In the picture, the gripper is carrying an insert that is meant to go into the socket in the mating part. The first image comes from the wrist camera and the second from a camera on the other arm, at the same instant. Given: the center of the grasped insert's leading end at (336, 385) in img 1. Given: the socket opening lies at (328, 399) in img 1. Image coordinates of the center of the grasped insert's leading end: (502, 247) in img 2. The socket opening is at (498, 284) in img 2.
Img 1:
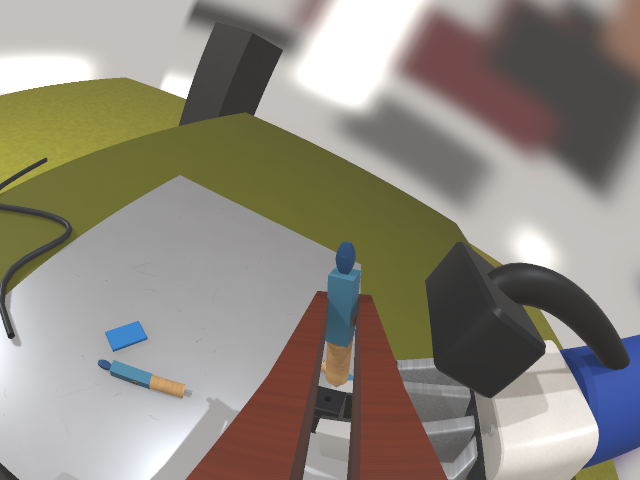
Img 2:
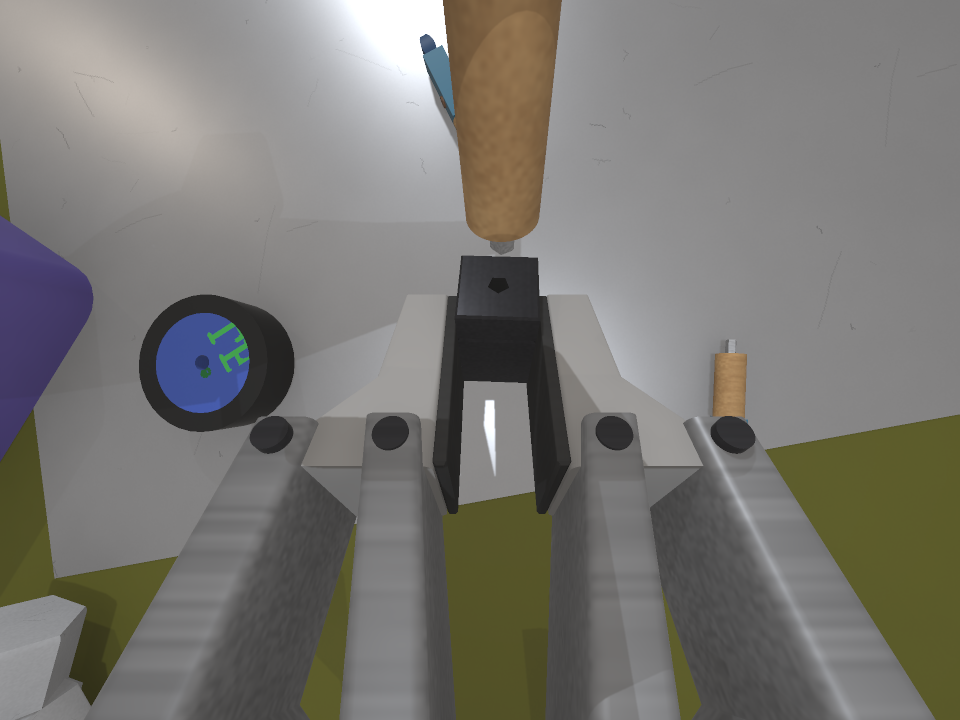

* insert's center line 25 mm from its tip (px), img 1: (339, 343)
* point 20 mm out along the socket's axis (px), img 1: (330, 370)
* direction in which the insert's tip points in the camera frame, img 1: [-0.02, 0.93, 0.37]
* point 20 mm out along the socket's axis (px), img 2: (502, 171)
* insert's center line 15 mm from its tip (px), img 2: (502, 134)
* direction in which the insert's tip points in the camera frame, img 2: [0.04, 0.49, 0.87]
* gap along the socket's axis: 10.9 mm
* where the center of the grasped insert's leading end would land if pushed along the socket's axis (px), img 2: (500, 298)
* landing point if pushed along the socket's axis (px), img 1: (334, 400)
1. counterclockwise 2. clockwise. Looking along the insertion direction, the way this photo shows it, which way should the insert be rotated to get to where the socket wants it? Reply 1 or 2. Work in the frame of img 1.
1
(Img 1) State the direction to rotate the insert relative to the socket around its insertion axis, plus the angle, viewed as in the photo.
counterclockwise, 6°
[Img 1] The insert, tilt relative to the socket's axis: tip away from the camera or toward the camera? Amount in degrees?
2° away
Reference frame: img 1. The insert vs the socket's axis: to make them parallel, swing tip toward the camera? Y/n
yes
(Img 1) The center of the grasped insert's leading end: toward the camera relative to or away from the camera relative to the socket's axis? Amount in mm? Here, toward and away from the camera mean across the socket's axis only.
0.3 mm toward
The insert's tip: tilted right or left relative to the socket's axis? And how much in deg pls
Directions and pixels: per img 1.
1° right
